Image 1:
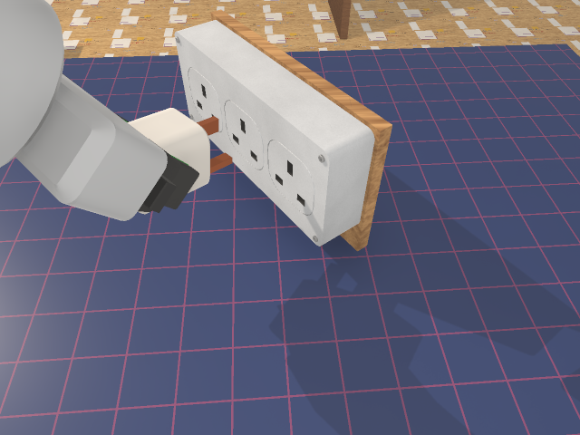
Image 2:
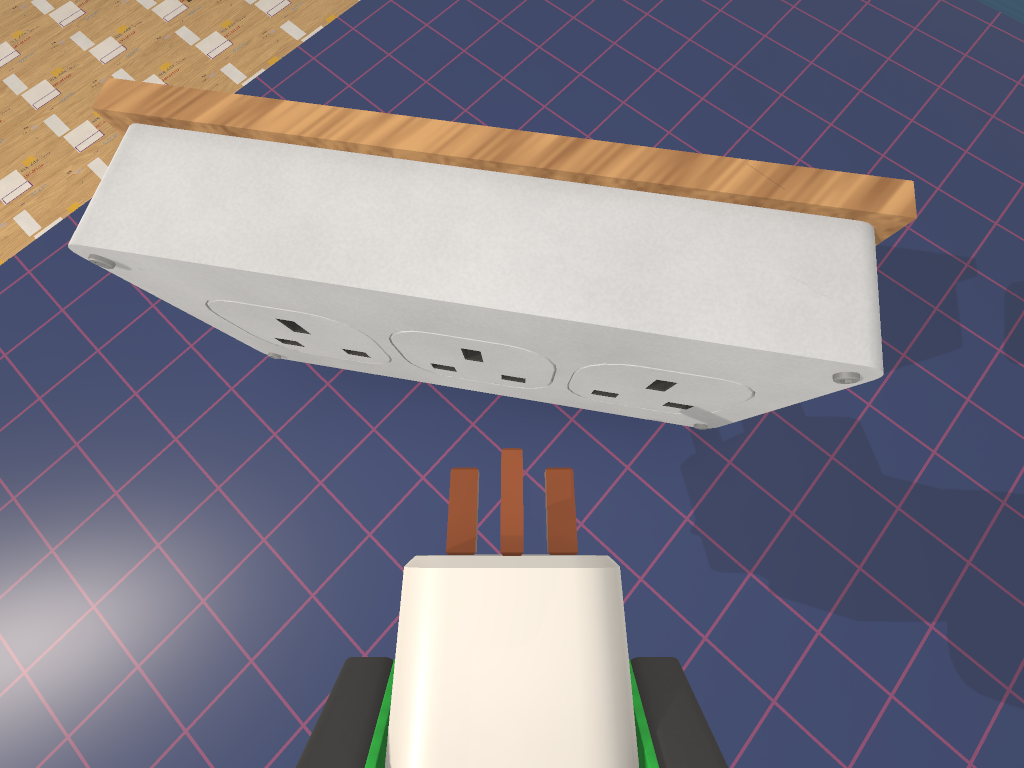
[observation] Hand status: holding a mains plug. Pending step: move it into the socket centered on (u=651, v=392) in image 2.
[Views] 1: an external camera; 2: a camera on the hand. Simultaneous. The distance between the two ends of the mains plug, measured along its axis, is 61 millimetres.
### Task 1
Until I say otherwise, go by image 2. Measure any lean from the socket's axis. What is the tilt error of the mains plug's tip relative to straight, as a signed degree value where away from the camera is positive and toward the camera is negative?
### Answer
+7°
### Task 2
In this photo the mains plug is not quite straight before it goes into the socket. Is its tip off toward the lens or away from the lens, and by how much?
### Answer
Away from the lens, 7°
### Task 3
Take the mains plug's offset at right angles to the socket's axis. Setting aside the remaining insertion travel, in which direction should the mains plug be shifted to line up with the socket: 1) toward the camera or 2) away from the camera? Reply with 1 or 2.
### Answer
2
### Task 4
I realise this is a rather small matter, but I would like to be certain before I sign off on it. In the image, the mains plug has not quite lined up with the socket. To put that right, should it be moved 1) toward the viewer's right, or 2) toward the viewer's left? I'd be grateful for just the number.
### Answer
1
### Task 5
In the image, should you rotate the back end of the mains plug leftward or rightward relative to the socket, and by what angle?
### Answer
Leftward, 11°
